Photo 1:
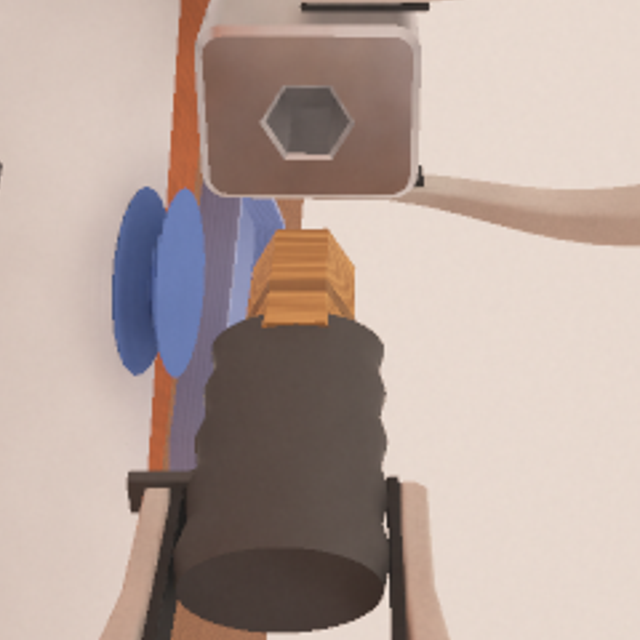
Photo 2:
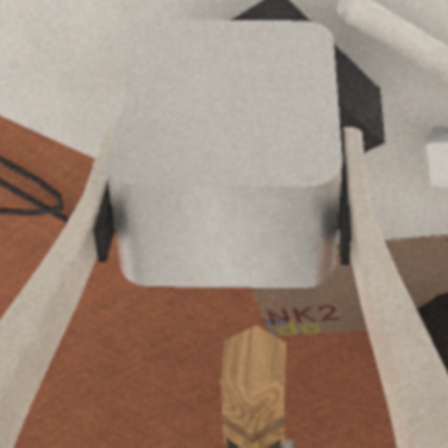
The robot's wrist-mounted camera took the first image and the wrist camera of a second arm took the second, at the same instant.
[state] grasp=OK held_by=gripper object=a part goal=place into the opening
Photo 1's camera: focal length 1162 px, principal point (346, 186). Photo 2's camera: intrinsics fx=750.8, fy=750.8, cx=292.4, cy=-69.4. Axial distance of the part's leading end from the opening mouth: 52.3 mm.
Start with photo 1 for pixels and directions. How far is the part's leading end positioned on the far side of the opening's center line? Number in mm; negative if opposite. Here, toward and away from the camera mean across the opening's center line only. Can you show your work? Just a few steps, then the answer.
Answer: Photo 1: tip at (304, 265), opening at (307, 123)
Photo 2: tip at (253, 357), opening at (240, 191)
Let g be the gap along the axis, d the offset away from photo 1's camera, and s the offset to the right in photo 1
s ≈ 1.5 mm
In photo 1 it looks 23.7 mm out along the axis: 0.42 g + 0.91 d - 0.01 s = 23.7
In photo 2 it looks 36.8 mm out along the axis: 0.68 g + 0.73 s = 36.8
Solving: g = 52.5 mm, d = 1.8 mm
Answer: +1.8
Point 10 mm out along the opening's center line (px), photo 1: (305, 144)
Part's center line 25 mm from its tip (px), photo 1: (297, 353)
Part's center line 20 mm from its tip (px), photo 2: (254, 407)
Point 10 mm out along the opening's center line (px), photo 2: (241, 226)
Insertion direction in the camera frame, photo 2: [0.01, -0.88, -0.47]
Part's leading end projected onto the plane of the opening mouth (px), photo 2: (251, 196)
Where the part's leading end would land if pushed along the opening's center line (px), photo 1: (314, 132)

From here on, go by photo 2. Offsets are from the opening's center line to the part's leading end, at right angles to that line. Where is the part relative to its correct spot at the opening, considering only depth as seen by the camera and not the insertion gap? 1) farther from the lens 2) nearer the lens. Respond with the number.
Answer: 2

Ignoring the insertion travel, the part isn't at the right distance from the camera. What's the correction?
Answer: Move it farther from the camera.
